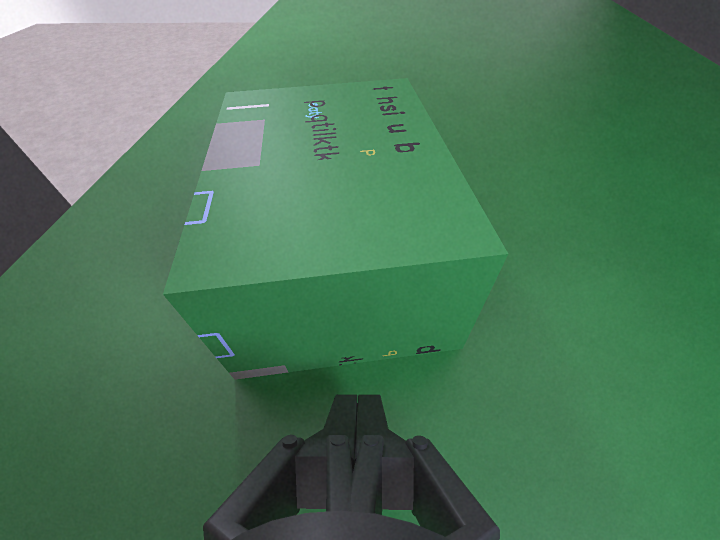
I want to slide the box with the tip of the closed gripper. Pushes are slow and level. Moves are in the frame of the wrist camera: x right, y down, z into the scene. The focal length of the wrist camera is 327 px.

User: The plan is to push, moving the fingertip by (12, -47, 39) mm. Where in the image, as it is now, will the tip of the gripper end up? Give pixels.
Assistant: (381, 294)

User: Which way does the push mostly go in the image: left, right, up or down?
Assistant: up

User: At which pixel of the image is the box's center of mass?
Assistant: (332, 208)

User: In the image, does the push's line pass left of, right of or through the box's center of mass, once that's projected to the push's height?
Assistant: Right of it

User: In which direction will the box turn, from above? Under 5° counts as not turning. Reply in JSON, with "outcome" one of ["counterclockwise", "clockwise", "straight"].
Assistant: {"outcome": "counterclockwise"}
